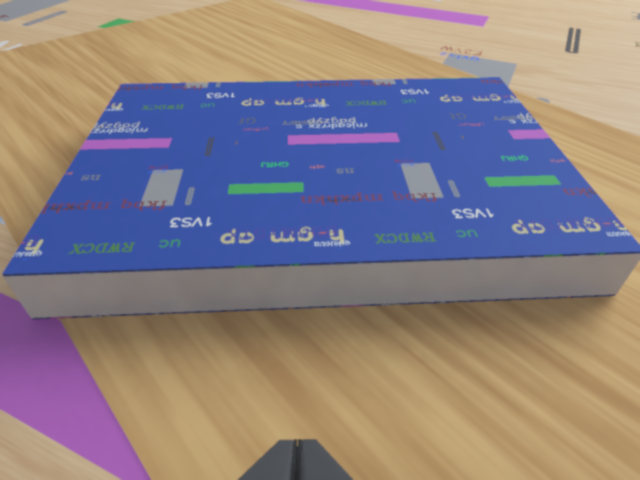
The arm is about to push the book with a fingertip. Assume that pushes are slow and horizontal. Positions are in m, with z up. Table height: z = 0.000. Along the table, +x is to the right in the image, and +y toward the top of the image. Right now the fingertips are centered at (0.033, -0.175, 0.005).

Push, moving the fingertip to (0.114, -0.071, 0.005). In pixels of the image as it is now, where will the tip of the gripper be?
(505, 201)

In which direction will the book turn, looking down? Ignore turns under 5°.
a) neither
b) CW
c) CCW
c
